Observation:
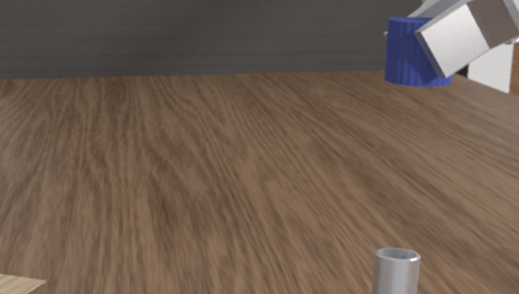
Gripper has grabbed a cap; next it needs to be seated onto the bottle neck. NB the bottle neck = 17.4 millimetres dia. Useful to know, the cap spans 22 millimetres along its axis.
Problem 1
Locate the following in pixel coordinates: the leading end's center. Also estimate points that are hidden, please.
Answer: (417, 81)

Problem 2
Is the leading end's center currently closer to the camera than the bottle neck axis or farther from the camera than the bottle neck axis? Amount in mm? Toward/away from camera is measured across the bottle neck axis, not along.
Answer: 0 mm

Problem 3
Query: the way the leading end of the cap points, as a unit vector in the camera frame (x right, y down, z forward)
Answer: [-0.03, 0.94, 0.35]

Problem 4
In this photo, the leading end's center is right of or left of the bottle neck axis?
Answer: Right

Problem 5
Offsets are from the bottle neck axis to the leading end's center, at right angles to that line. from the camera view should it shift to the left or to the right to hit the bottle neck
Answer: to the left

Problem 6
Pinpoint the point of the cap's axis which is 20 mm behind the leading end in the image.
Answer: (421, 24)

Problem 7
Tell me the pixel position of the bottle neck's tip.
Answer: (397, 253)

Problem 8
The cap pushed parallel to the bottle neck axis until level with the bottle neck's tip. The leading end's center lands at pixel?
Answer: (400, 253)

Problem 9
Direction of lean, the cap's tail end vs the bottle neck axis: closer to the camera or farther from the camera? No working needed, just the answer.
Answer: Closer

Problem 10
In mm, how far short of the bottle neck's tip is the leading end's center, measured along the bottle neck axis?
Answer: 65 mm

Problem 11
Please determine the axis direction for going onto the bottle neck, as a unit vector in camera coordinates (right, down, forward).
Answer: [-0.06, 0.96, 0.26]
